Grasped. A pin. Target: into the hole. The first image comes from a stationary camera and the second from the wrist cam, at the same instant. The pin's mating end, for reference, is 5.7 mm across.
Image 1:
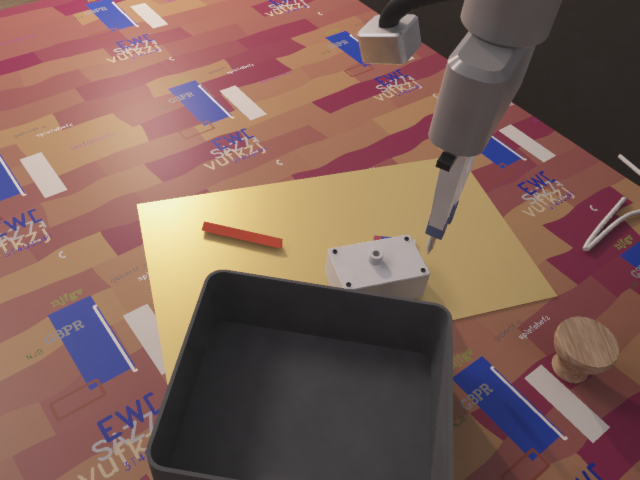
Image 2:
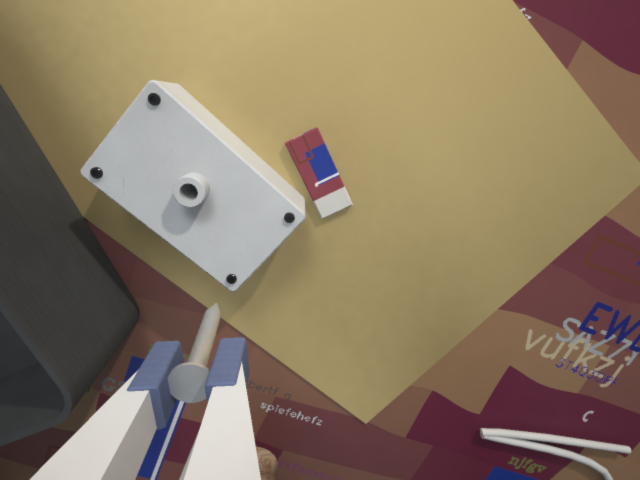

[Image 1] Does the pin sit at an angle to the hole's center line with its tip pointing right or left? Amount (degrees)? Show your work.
Tip at (427,254)
10 mm back along its center line: (430,245)
If it were straight, that would be at (430,246)
The difference has a component of 0.1 px right
At about 1.25 px/mm, that's 0.1 / 1.25 = 0.1 mm
Its tail end leans asin(0.1 / 10) = 1° that way, so its tip points left
Final answer: 1° left
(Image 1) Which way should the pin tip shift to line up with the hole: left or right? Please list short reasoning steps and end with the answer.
Tip at (427,254), hole at (376,253)
Gap along the axis ≈ 14.7 mm
Pushed straight in, it lands at (424,265)
Its miss has a component of 49.2 px right
Scale that way ≈ 1.19 px/mm
Offset = 49.2 / 1.19 = 41.3 mm
Final answer: Left
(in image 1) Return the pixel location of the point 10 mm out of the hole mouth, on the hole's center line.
(378,245)
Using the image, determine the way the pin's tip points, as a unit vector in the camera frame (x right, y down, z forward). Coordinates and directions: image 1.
[-0.10, 0.70, 0.70]
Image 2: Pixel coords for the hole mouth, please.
(188,192)
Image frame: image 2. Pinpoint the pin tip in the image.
(216,303)
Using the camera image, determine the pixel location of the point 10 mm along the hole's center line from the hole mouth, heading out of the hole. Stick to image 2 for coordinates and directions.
(181,198)
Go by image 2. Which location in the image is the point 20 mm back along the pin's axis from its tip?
(207,331)
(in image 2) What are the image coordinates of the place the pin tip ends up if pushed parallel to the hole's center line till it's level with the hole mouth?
(223,287)
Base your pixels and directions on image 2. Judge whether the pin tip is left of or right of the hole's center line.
Right
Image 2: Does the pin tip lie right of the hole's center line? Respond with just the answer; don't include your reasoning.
Yes
